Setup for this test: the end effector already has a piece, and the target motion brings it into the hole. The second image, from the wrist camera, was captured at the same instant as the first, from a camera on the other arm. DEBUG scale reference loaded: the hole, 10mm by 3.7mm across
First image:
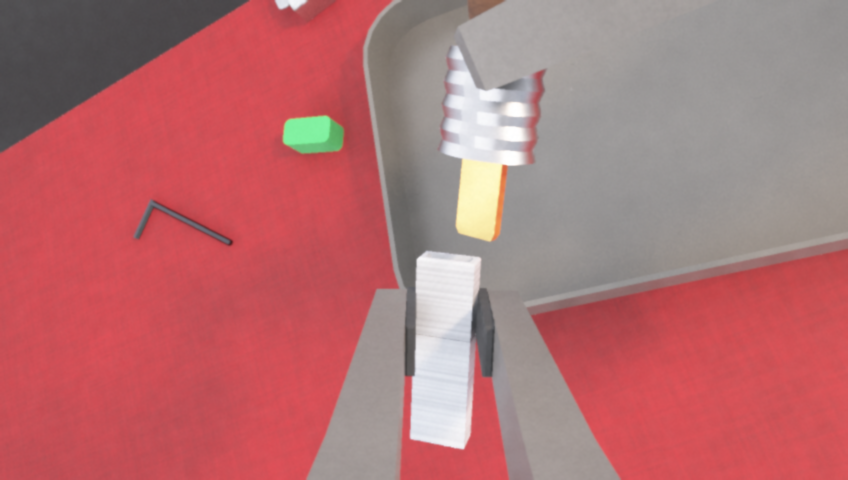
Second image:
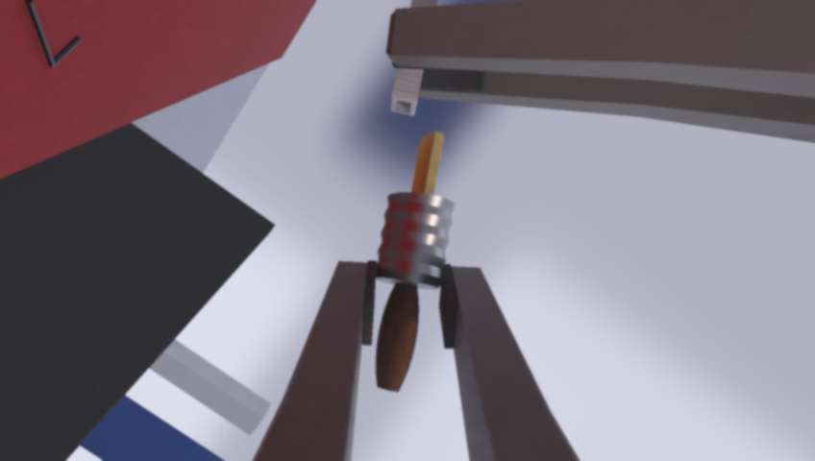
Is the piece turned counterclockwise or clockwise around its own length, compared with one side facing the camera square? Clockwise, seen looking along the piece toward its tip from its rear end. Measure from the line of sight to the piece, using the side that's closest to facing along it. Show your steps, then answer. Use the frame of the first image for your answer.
Across its tip, its midline runs from [461, 231] to [493, 240]
Square to the camera, that would run from [458, 234] to [495, 238]
So it's rolled about 30° clockwise
Answer: Clockwise

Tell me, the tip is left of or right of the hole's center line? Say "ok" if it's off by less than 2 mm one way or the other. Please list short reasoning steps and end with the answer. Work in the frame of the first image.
Tip at [476, 236], hole at [449, 257]
Gap along the axis ≈ 7.4 mm
Pushed straight in, it lands at [474, 272]
Its miss has a component of 26.2 px right
Scale that way ≈ 4.86 px/mm
Offset = 26.2 / 4.86 = 5.4 mm
Answer: Right

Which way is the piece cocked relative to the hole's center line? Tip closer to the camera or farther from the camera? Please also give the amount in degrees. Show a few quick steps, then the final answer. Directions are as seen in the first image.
If it were straight, the piece would be seen about 76° from end-on
It's seen about 74° from end-on
Its rear end leans 76 - 74 = 2° closer to the camera, so its tip points farther from the camera
Answer: Farther, 2°

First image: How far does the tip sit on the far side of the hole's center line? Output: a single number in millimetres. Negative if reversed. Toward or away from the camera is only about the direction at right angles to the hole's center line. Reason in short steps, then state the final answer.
The first image: tip at [476, 236], hole at [449, 257]
The second image: tip at [432, 135], hole at [403, 107]
Let g be the gap along the axis, d the offset away from the first image's camera, and s the offset to the right in the first image
s ≈ 5.4 mm
In the first image it looks 4.4 mm out along the axis: 0.96 g + 0.27 d - 0.01 s = 4.4
In the second image it looks 8.2 mm across the axis (right is positive): -0.97 d - 0.25 s = 8.2
Solving: g = 7.4 mm, d = -9.8 mm
Answer: -9.8

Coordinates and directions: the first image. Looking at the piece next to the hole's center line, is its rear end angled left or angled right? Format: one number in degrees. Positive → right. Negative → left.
+3

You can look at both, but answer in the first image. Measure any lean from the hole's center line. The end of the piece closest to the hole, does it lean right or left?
It leans left.

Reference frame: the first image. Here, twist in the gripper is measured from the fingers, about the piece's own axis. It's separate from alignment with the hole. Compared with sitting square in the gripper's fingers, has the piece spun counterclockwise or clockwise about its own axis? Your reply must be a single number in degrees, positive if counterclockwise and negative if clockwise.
-20

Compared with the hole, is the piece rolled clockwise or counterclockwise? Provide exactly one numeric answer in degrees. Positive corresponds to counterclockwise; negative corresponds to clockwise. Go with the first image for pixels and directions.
-19

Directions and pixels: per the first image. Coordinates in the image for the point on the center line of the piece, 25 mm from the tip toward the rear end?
[490, 107]

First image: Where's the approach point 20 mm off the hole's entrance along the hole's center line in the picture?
[453, 163]

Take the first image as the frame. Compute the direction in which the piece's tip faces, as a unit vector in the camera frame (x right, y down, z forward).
[-0.08, 0.95, 0.29]

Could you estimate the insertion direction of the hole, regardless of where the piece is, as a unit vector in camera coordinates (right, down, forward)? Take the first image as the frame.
[-0.04, 0.97, 0.25]

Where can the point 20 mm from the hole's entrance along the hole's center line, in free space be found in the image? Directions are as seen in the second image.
[386, 185]

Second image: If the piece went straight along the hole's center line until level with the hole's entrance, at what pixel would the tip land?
[438, 105]

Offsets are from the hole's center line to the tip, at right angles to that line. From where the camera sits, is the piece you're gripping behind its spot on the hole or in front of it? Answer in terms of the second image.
In front
